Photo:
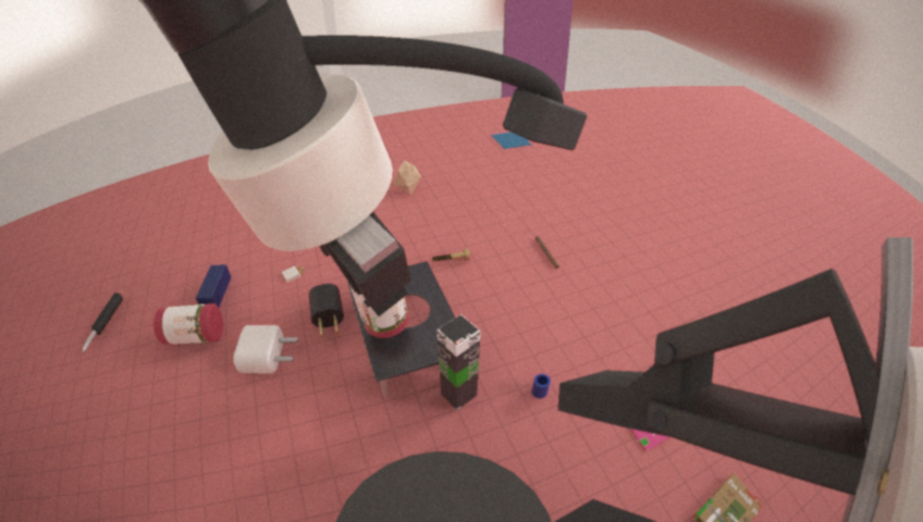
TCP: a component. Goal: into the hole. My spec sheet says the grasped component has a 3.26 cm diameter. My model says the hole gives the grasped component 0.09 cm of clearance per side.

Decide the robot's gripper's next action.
Swing the component's top 4° to the right and 2° away from the viewer, pivoting on its lower end. Move the component 16 mm to the right and 16 mm away from the viewer. Then guide it straight in.
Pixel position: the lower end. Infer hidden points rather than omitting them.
x=386, y=321
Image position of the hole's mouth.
x=407, y=309
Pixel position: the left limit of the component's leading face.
x=367, y=324
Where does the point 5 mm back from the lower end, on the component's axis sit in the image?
x=385, y=316
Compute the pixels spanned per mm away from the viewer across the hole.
1.0
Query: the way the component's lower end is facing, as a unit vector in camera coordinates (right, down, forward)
[0.07, 0.71, 0.70]
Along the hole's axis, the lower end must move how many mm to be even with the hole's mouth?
8 mm
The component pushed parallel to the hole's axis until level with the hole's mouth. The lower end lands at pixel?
x=388, y=328
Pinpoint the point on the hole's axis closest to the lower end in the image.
x=406, y=302
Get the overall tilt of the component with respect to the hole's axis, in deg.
5°
